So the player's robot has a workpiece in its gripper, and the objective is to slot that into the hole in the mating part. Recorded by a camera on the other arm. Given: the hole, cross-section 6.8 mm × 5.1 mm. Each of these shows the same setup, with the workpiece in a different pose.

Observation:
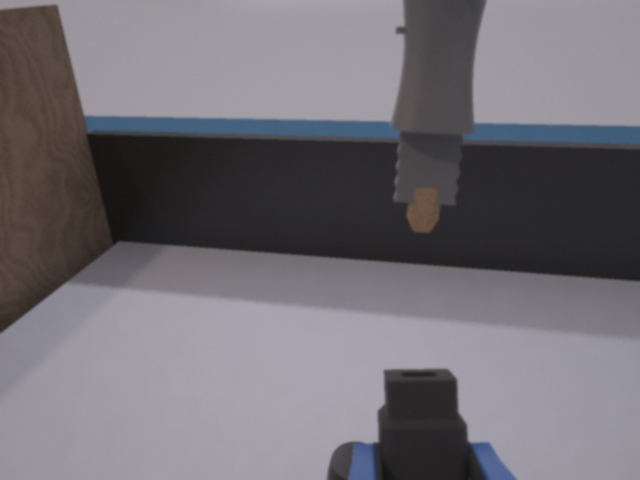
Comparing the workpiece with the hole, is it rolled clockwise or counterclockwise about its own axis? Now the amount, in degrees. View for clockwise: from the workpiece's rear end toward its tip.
clockwise, 1°

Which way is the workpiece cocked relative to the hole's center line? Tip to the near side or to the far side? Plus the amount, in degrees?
far side, 20°
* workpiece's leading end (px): (421, 230)

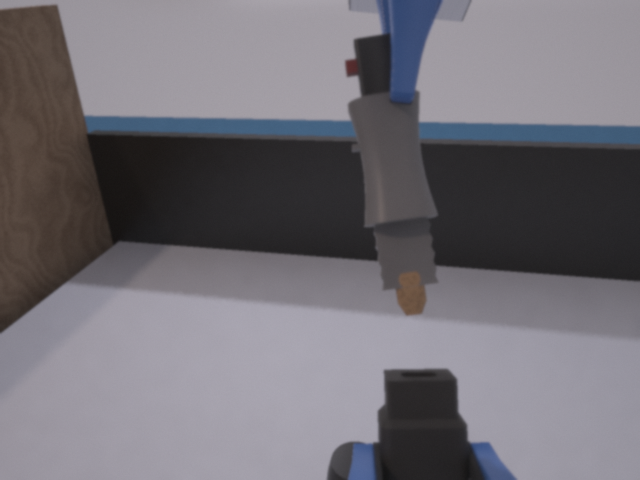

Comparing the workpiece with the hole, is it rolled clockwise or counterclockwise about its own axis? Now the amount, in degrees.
0°

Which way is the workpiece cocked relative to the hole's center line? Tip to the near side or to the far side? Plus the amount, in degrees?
far side, 2°
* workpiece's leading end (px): (413, 314)

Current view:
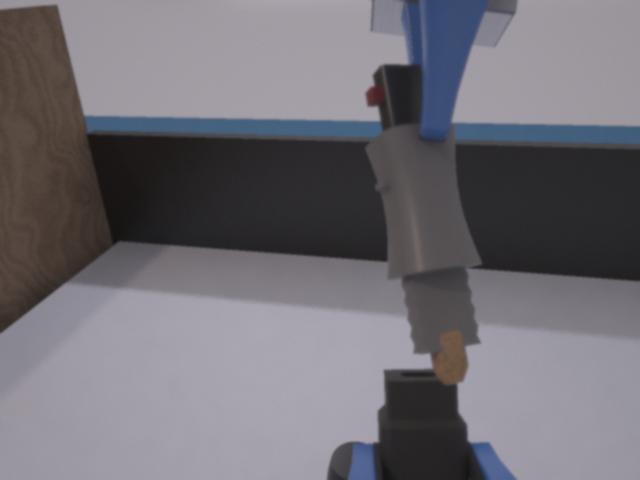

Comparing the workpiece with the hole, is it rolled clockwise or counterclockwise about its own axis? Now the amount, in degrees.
counterclockwise, 21°

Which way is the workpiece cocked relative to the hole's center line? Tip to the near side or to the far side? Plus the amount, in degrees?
near side, 4°
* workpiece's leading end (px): (453, 382)

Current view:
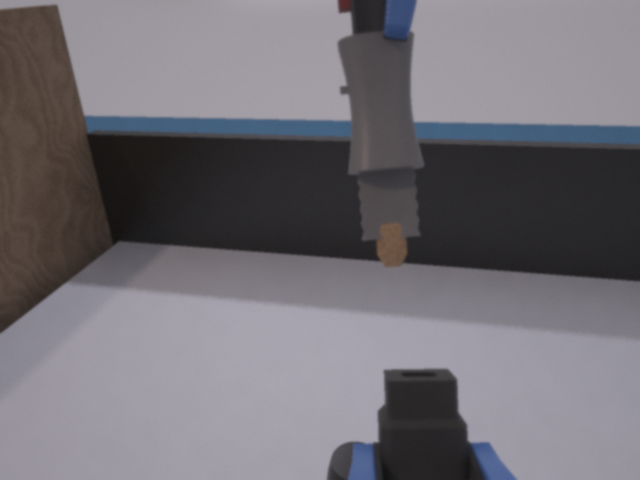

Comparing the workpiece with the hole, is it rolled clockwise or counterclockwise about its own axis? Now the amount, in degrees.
0°

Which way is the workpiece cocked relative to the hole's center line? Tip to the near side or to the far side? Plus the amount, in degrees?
far side, 7°
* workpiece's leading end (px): (393, 266)

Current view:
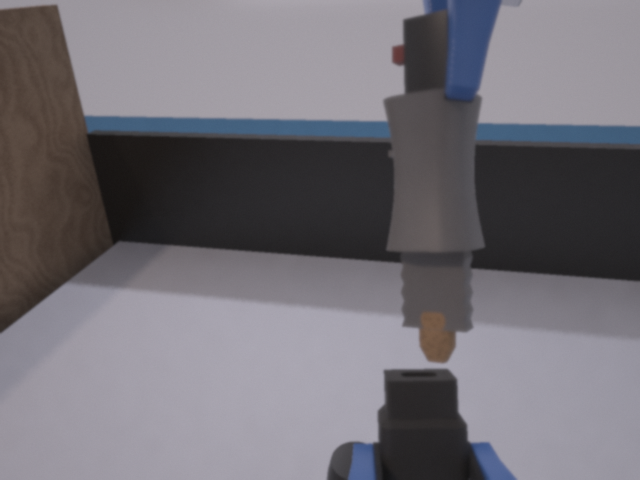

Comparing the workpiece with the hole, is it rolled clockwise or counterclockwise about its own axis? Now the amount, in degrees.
clockwise, 29°

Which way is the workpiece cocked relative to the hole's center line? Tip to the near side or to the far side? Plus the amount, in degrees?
far side, 6°
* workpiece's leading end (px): (437, 360)

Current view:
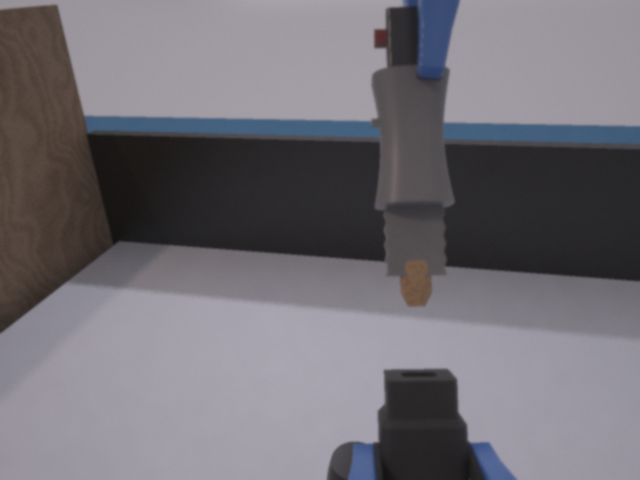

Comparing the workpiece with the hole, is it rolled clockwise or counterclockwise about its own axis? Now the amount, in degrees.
0°

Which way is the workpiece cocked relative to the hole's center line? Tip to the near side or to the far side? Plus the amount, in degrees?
0°
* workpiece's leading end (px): (416, 306)

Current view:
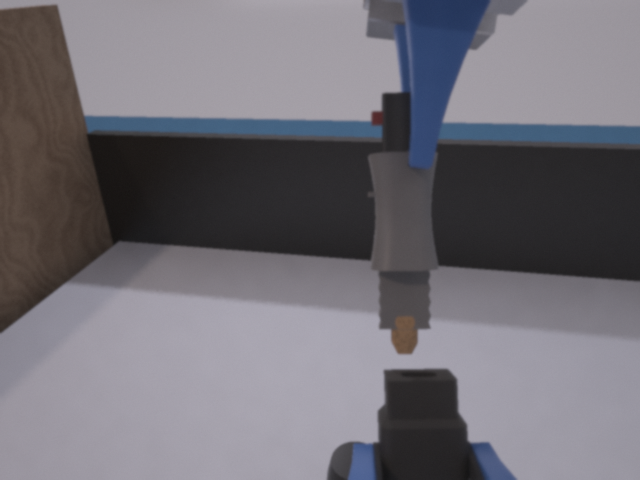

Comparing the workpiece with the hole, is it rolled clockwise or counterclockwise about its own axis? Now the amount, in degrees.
0°

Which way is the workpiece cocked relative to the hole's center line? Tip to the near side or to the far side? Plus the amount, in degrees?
far side, 5°
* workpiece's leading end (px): (404, 353)

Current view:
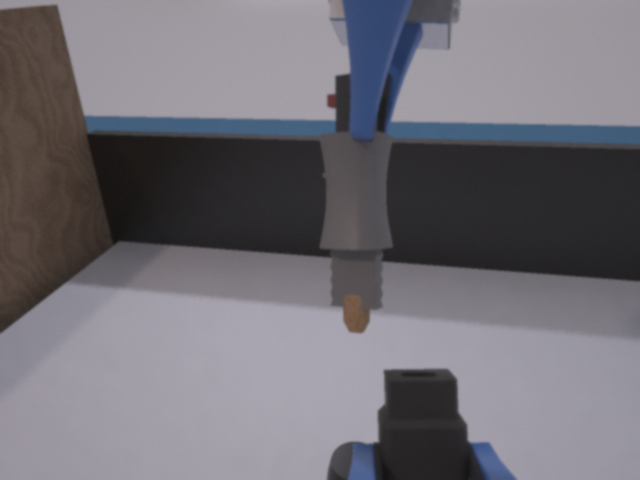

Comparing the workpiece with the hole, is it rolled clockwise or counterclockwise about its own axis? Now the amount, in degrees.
clockwise, 25°

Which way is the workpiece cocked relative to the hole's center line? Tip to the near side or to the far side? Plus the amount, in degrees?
far side, 6°
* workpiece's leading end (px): (356, 331)
